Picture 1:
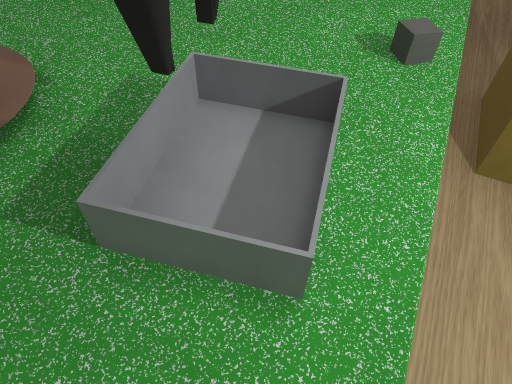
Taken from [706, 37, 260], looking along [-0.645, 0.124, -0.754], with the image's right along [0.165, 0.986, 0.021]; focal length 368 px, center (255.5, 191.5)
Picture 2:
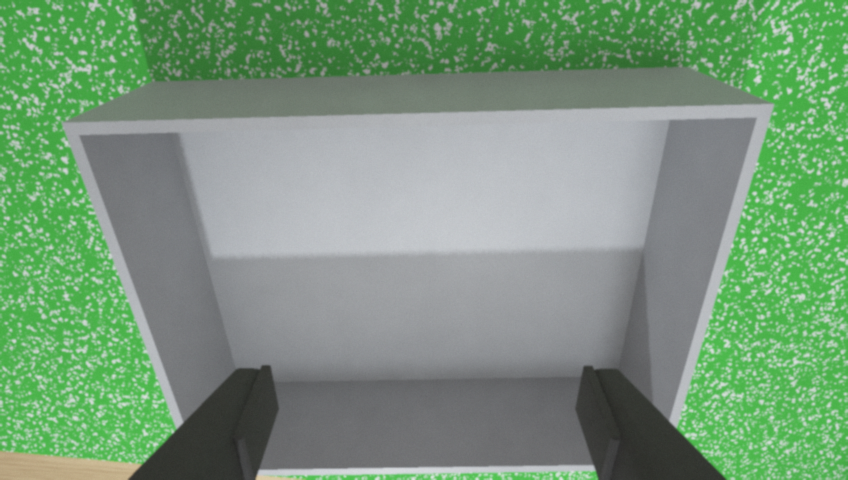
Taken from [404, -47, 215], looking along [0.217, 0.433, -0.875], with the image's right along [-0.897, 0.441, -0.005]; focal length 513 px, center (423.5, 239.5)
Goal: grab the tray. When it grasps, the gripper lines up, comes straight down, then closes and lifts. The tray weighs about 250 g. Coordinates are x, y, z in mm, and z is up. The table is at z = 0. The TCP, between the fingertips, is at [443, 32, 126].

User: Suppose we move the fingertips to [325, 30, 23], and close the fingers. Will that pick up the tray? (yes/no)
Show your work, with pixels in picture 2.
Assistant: Open fingertips: [619, 64] and [818, 63]
Their height above the table: 23 mm
Way in: a finger hits the tray at [649, 106].
Answer: no
